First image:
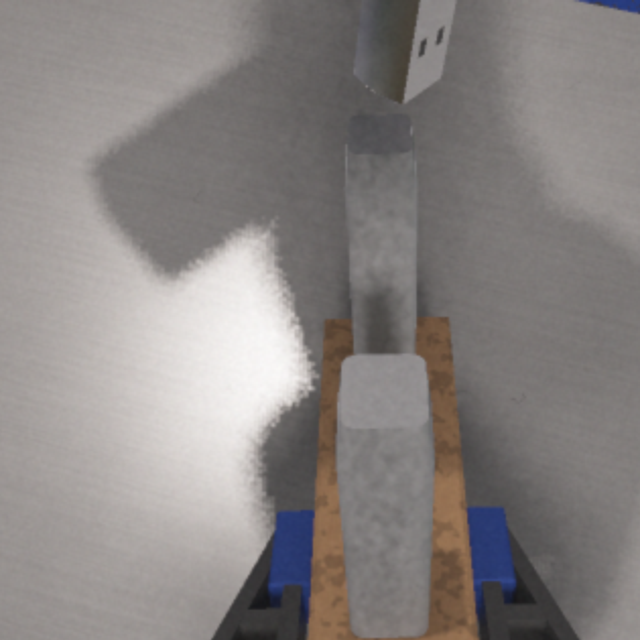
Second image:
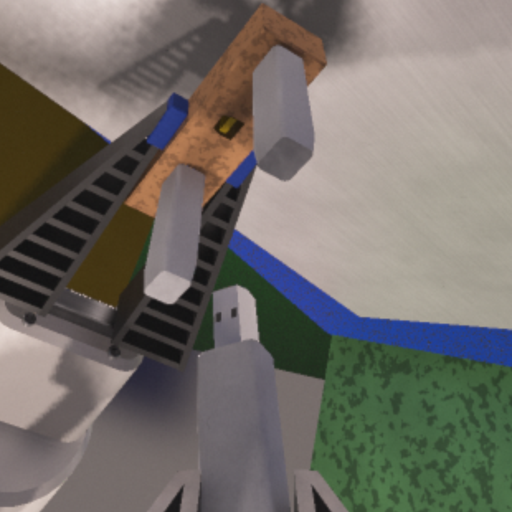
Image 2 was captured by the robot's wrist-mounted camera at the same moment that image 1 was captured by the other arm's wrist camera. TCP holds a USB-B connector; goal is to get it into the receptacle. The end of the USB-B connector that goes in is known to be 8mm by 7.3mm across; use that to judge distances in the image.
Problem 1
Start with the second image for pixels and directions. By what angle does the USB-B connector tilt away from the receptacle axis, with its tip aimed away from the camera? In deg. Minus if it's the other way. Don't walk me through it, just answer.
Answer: -8

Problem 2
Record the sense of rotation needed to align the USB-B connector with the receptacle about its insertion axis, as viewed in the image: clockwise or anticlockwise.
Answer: anticlockwise

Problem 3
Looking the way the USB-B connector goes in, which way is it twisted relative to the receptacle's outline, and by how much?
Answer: Clockwise, 34°
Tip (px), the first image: (394, 79)
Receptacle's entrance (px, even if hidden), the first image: (386, 456)
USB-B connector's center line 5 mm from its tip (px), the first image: (401, 35)
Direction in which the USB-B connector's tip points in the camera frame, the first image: [-0.13, 0.60, 0.79]
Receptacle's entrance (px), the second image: (228, 126)
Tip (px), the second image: (231, 295)
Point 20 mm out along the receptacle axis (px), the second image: (225, 172)
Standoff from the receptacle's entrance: 58.8 mm
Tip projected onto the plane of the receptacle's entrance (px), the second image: (237, 123)
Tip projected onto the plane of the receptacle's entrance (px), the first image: (397, 444)
